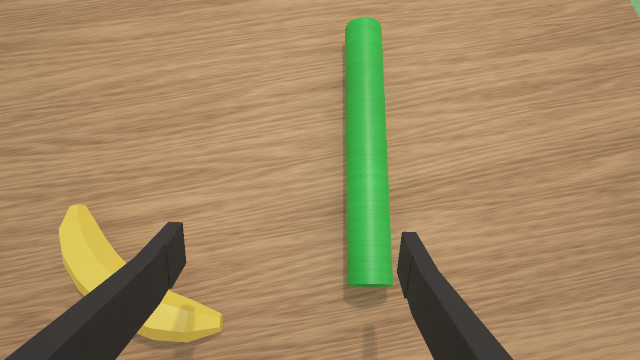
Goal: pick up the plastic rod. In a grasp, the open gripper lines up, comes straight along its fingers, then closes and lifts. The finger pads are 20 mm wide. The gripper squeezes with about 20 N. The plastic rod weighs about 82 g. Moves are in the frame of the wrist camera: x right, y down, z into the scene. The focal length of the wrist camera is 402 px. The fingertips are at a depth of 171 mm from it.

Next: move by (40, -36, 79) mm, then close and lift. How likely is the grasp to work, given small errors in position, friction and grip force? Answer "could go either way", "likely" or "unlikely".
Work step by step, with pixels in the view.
Open fingertips: (292, 165) and (438, 171)
Their height above the table: 13 mm
Way in: clear.
The fingers overlap it by 25 mm from their tips.
Width at the pads: 25 mm
Once gripped, the pads press on it head-on.
Weight: about 82 g
Center of mass: (366, 143)
The pads can hold that.
Answer: likely

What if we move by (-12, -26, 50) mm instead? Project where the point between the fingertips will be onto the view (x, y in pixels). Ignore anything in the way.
(276, 184)

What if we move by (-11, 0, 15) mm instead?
(269, 242)

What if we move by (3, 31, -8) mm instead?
(299, 326)

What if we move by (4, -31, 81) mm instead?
(306, 177)
